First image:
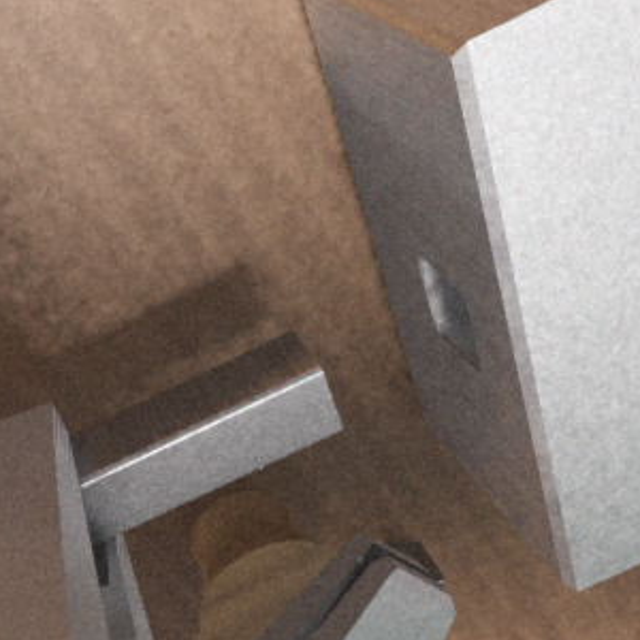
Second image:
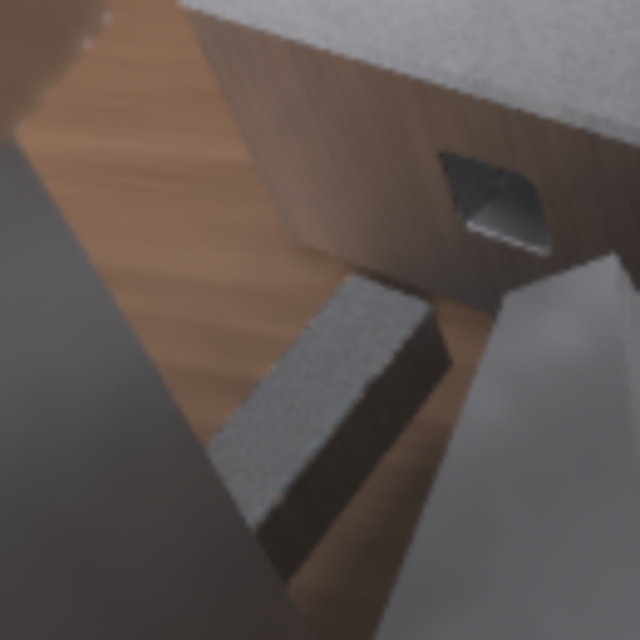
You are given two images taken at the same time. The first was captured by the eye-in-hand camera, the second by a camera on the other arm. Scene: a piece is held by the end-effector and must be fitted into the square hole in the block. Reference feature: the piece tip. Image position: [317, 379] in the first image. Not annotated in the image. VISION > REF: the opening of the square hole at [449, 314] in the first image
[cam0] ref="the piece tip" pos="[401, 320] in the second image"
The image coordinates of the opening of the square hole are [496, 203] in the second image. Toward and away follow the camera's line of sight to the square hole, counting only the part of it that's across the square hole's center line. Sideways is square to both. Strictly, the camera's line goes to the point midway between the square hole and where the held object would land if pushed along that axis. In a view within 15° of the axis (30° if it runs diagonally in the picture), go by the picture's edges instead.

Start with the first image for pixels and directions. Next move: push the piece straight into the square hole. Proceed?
Yes. It's lined up and straight, so slide it straight in.
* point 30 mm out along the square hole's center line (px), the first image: [232, 416]
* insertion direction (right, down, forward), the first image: [0.90, -0.43, -0.09]
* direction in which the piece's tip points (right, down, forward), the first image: [0.90, -0.43, -0.09]
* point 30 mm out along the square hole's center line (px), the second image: [334, 406]
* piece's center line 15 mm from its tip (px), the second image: [314, 430]
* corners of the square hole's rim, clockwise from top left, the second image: [438, 149], [531, 179], [552, 255], [463, 224]
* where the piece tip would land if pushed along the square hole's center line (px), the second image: [496, 201]
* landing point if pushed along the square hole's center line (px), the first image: [450, 316]
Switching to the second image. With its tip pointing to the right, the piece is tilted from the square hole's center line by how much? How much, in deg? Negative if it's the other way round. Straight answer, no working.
0
